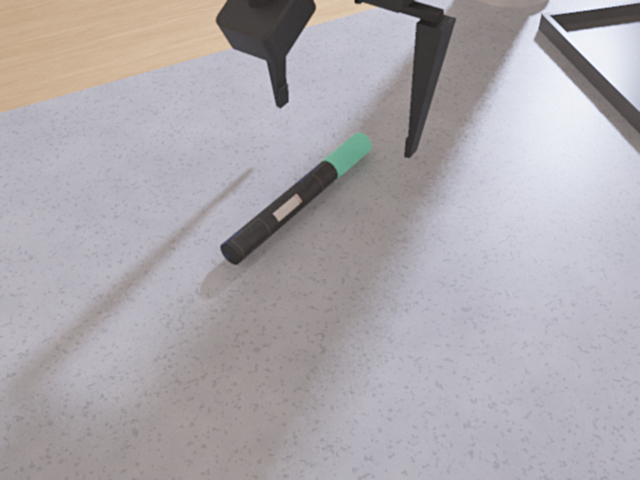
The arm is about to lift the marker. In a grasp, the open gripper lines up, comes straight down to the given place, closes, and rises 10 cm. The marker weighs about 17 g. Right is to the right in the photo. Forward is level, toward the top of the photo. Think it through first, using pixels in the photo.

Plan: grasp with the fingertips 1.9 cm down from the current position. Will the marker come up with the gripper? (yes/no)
Open fingertips: (286, 127) and (405, 175)
Their height above the table: 0.7 cm
Way in: clear.
The fingers overlap it by 0.9 cm from their tips.
Width at the pads: 1.5 cm
Once gripped, the pads press on it head-on.
Weight: about 17 g
Center of mass: (301, 193), 5.5 cm horizontally from the middle of where it's gripped
The pads can hold that.
Answer: yes
